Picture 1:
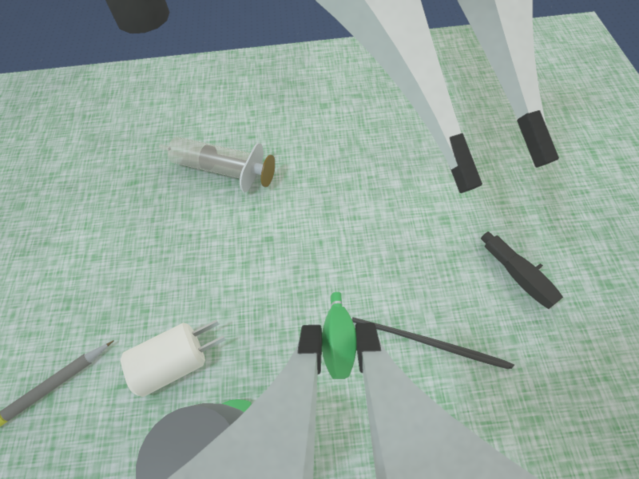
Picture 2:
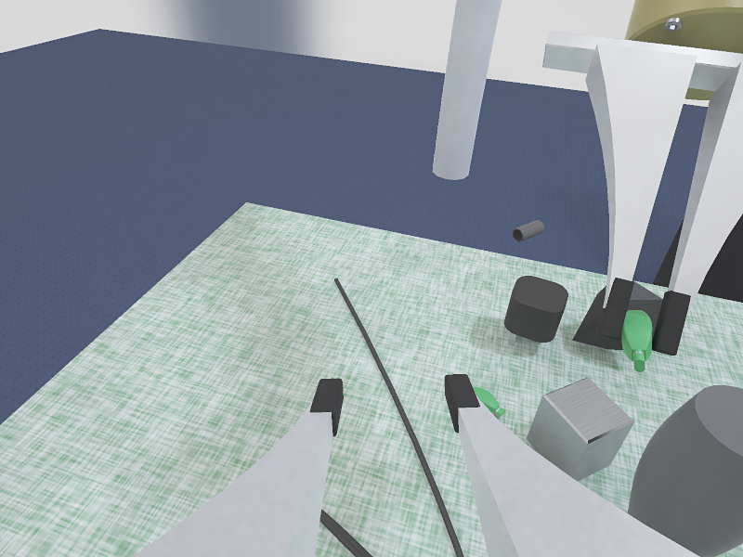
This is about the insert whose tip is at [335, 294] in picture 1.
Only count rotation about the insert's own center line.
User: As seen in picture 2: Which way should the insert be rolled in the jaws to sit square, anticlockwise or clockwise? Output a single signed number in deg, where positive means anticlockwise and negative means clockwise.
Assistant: -18
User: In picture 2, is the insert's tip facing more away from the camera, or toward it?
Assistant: toward
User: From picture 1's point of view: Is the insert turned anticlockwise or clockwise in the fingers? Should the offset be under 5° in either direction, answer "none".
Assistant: clockwise
